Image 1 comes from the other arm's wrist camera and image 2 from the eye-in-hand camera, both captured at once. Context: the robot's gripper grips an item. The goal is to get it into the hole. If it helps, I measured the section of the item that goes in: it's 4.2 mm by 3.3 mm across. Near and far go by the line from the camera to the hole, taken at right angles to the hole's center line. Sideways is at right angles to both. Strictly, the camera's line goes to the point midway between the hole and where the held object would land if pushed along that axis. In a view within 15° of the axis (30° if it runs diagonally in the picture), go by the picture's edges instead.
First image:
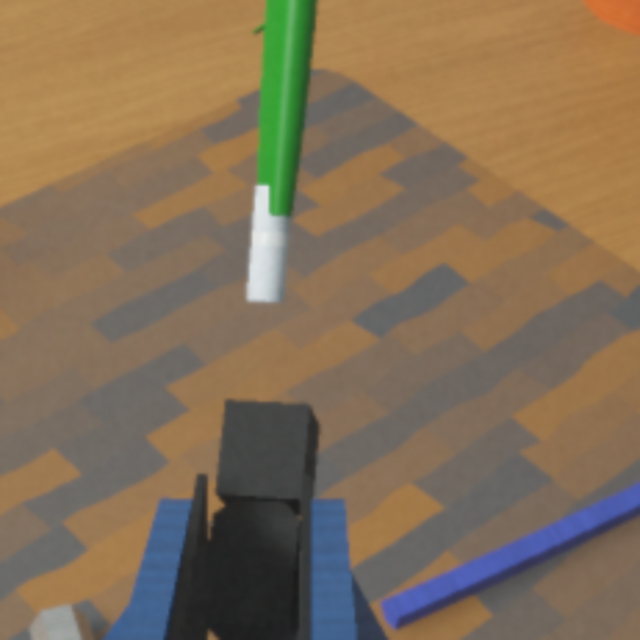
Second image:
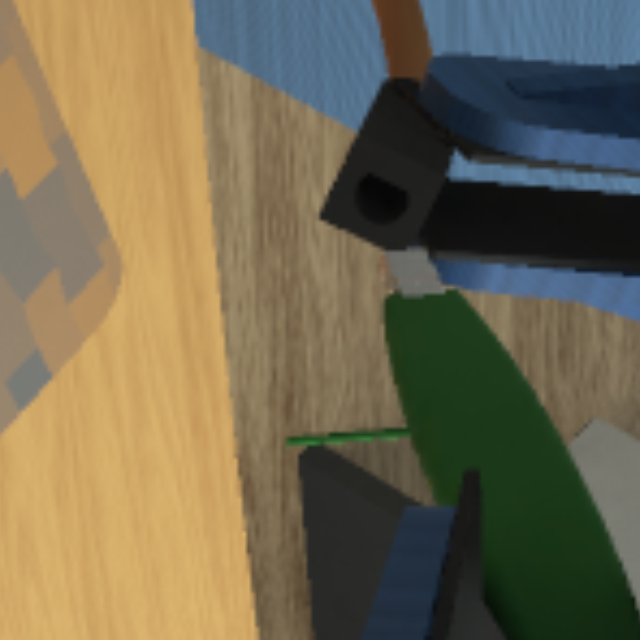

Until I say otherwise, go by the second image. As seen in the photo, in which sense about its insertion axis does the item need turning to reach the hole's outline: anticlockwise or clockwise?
clockwise
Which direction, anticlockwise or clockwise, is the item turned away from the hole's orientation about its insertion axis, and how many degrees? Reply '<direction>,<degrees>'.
anticlockwise,26
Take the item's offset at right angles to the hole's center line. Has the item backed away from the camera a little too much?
Yes
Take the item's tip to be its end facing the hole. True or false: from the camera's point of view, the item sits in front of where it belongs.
False
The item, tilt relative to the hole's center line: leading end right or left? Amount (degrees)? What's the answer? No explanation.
17° left
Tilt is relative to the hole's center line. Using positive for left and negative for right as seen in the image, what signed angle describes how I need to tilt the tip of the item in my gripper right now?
-17°
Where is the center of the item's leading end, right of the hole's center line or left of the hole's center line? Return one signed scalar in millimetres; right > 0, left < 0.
3.6
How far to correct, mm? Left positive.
3.6 mm
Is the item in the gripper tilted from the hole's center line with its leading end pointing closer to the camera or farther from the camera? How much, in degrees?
1° closer
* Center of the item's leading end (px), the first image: (267, 302)
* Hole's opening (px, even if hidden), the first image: (273, 413)
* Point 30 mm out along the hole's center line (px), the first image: (301, 143)
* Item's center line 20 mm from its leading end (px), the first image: (283, 106)
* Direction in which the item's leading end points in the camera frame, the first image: [-0.07, 0.99, -0.14]
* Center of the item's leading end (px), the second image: (403, 262)
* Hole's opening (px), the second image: (381, 197)
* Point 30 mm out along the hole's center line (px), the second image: (340, 304)
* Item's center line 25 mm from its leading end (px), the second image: (464, 393)
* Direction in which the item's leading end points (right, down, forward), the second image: [-0.28, -0.27, 0.92]
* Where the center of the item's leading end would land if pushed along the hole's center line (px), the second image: (414, 227)
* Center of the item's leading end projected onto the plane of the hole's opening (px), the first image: (257, 402)
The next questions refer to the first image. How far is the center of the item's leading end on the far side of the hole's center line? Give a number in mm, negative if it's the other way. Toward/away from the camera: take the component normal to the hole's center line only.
-3.5
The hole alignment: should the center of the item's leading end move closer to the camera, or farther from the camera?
Farther
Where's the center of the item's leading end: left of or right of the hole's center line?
Left
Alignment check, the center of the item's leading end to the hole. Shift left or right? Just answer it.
Right
